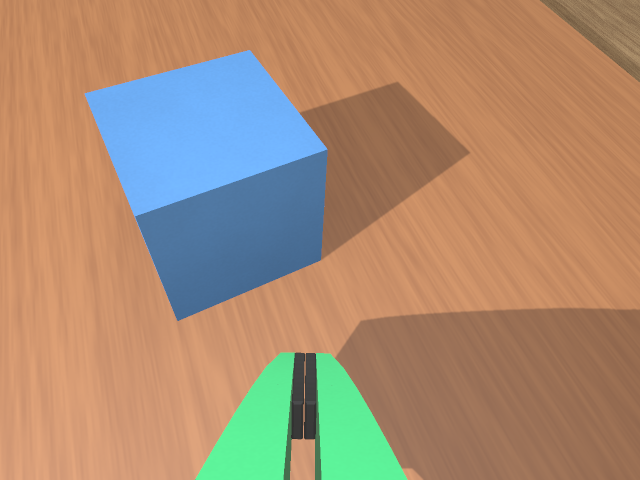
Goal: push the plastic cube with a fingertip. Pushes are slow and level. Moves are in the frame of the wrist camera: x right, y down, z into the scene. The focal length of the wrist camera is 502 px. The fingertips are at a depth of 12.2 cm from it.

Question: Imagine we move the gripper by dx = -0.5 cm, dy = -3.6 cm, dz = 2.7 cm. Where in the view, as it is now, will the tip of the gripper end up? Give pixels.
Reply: [290, 224]

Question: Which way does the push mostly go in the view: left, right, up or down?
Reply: up

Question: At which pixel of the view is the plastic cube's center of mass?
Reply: [213, 184]

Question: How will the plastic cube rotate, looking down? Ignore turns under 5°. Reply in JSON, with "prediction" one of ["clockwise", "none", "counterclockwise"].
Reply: {"prediction": "counterclockwise"}
